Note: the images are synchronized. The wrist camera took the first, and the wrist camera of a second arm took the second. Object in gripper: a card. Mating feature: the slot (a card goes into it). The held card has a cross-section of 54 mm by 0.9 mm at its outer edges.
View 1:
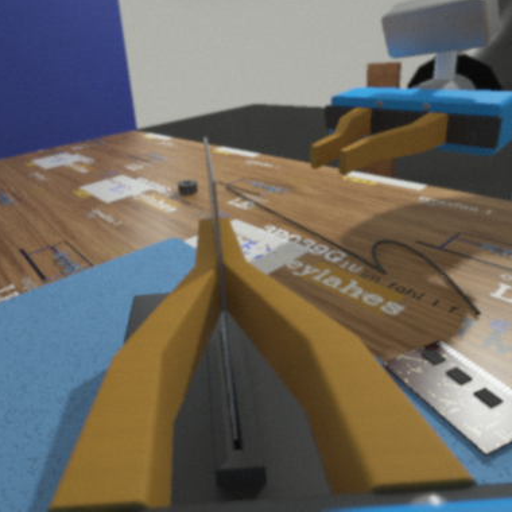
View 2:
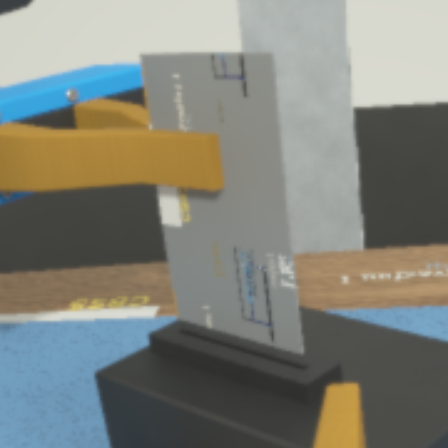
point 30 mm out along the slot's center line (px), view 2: (225, 254)
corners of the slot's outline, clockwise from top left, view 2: (175, 330), (180, 327), (309, 365), (303, 368)
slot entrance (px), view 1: (229, 380)
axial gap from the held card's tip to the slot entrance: 3.5 mm
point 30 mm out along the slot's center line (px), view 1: (223, 314)
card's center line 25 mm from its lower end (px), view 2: (226, 258)
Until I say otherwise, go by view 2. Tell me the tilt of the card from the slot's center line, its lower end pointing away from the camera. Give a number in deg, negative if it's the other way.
0
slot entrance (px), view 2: (237, 346)
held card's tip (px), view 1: (227, 373)
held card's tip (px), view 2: (236, 335)
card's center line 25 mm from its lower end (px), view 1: (222, 318)
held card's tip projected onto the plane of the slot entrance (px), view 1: (228, 381)
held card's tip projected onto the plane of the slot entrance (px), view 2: (237, 346)
